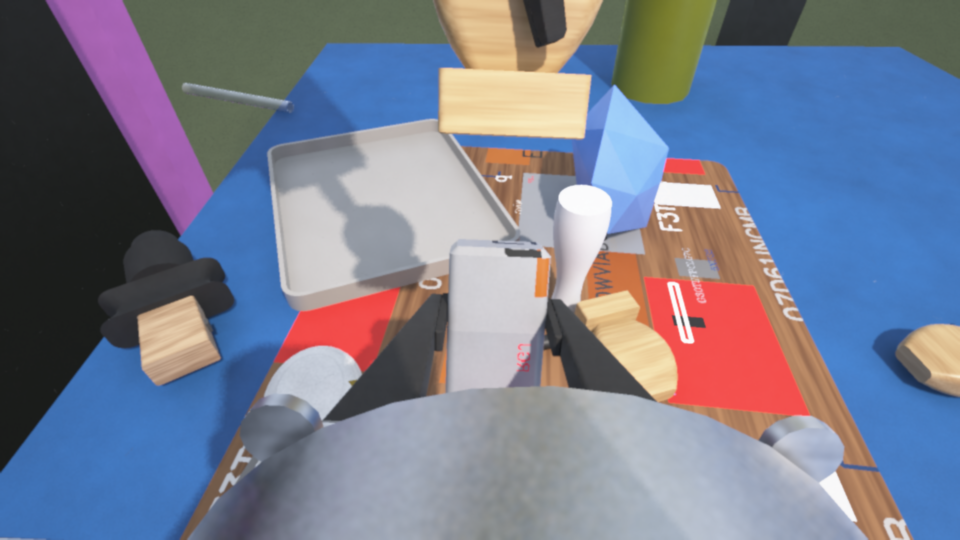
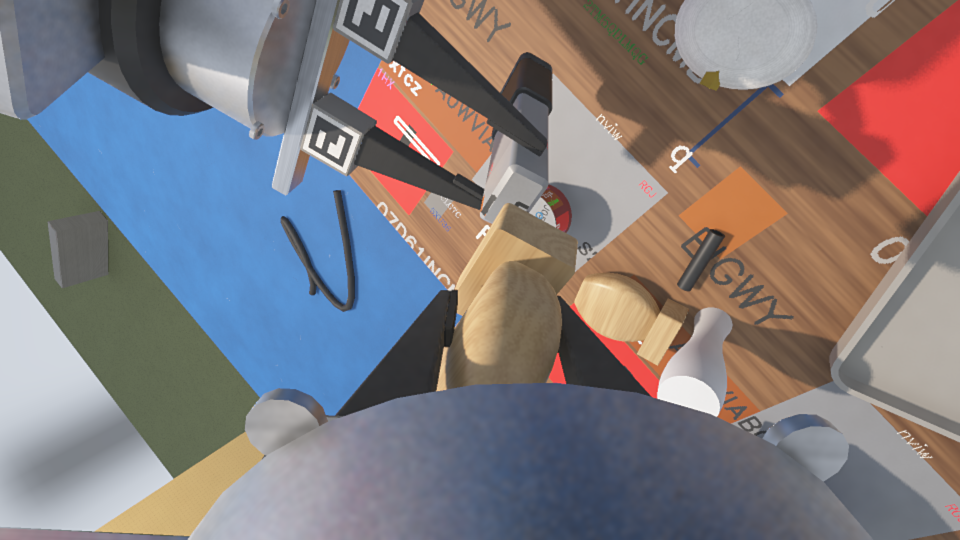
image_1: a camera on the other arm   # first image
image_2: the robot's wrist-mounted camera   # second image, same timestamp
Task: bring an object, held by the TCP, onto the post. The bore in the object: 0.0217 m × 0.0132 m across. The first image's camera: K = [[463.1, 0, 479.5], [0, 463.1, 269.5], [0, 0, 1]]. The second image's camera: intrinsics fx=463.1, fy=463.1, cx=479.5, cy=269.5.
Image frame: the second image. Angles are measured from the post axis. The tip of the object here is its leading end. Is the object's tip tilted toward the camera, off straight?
No.
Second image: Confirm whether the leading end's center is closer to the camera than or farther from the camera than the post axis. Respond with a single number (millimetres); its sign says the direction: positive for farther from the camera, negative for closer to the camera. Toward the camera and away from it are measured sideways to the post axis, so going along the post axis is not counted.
1.6
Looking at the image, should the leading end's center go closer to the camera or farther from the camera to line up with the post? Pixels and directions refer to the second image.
closer
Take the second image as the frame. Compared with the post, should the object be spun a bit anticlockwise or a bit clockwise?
clockwise
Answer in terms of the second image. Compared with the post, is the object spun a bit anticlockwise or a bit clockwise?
anticlockwise
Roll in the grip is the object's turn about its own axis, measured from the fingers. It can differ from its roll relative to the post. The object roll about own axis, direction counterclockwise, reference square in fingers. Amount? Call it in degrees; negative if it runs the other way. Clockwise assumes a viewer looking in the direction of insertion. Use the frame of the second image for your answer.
-23
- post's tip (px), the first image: [499, 244]
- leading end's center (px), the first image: [507, 133]
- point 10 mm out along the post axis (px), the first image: [502, 196]
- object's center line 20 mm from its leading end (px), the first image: [513, 25]
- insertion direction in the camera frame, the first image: [-0.04, 0.97, 0.22]
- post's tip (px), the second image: [512, 203]
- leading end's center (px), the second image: [515, 260]
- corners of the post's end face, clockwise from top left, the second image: [513, 171], [543, 186], [511, 231], [483, 218]
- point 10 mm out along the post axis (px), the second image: [510, 224]
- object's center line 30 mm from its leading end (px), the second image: [491, 351]
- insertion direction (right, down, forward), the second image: [0.11, -0.66, 0.74]
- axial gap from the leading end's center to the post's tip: 22.8 mm
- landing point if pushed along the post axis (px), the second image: [519, 208]
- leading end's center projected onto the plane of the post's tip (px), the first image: [501, 242]
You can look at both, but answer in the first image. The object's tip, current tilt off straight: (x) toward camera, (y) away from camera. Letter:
y
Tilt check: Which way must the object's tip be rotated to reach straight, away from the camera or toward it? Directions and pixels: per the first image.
The tip must be rotated 7° toward the camera.
